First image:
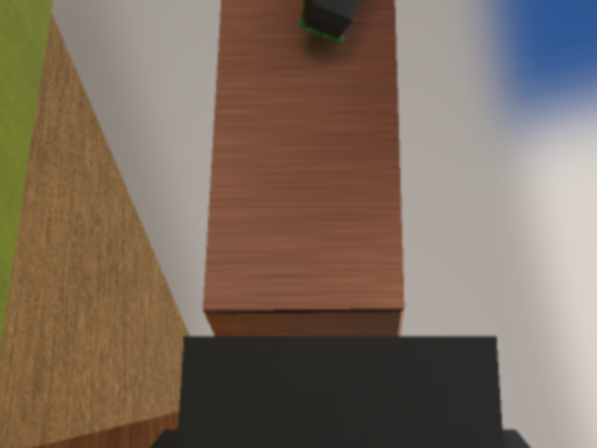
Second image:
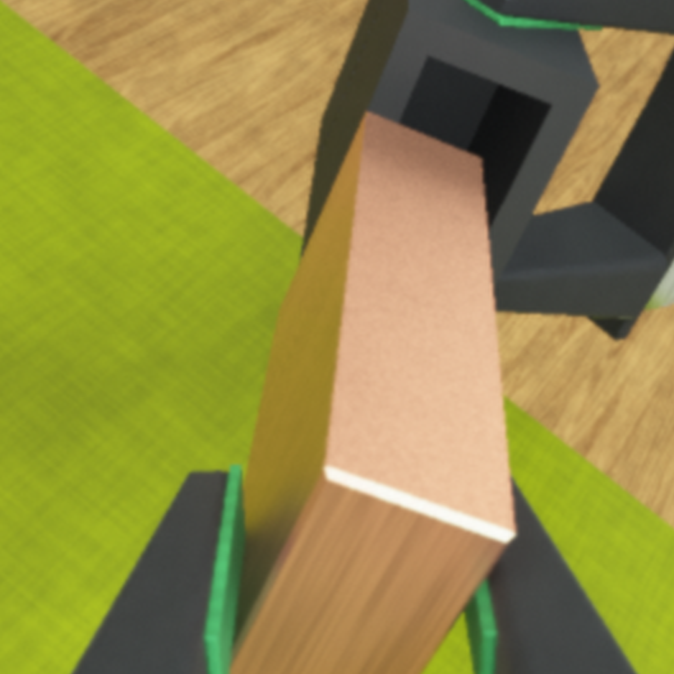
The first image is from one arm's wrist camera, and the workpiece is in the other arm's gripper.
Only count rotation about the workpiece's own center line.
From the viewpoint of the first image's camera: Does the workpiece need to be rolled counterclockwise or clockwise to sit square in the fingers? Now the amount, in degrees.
23° clockwise
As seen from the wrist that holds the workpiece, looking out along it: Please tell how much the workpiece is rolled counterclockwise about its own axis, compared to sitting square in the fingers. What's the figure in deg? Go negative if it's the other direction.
-23
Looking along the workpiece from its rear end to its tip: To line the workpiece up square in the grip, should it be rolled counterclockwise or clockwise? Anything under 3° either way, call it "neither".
Counterclockwise
